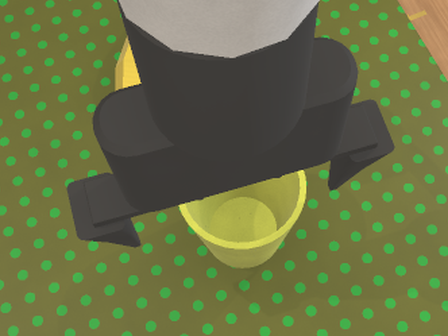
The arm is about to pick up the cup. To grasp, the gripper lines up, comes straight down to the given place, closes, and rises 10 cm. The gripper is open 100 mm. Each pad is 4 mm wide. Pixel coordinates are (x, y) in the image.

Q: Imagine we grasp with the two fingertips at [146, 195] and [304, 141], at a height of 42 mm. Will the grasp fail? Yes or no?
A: Yes
